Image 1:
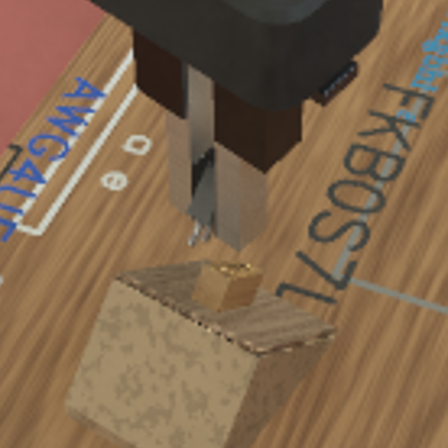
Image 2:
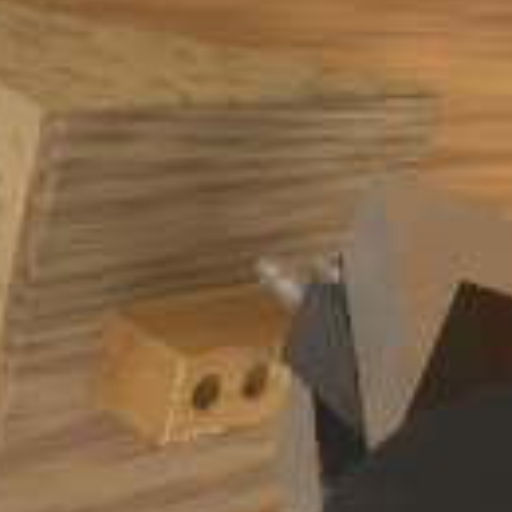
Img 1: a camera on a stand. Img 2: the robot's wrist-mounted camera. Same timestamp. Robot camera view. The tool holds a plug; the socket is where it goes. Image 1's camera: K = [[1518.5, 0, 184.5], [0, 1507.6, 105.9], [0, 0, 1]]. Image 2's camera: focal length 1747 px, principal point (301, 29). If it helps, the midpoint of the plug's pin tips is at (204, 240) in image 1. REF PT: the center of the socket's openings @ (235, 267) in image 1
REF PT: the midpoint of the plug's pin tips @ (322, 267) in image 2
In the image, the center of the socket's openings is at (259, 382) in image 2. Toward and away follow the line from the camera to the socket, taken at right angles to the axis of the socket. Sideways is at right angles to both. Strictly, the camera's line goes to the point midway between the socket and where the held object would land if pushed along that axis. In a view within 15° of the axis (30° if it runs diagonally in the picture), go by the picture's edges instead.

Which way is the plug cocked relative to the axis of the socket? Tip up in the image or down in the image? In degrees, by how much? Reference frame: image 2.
up, 10°
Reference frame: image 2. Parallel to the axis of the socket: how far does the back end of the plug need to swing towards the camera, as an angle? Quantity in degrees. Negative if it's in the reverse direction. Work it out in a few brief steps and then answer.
If it were straight, the plug would be seen about 55° from end-on
It's seen about 50° from end-on
Its back end leans 55 - 50 = 5° closer to the camera, so its tip points farther from the camera
Answer: -5
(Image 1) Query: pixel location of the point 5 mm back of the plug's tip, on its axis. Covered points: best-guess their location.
(210, 228)
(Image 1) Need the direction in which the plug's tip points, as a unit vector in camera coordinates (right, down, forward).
[-0.37, 0.87, 0.34]
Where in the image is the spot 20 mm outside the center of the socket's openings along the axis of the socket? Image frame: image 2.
(391, 465)
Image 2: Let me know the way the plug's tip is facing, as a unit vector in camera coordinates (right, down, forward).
[-0.57, -0.41, 0.71]
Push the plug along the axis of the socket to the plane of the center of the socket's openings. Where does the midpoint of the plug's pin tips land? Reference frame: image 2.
(303, 256)
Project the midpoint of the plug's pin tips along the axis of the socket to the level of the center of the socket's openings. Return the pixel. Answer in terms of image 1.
(201, 248)
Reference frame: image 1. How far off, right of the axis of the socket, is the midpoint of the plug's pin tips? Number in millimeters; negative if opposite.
-13.0
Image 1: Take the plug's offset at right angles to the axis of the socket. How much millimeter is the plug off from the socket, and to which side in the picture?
13.0 mm to the left
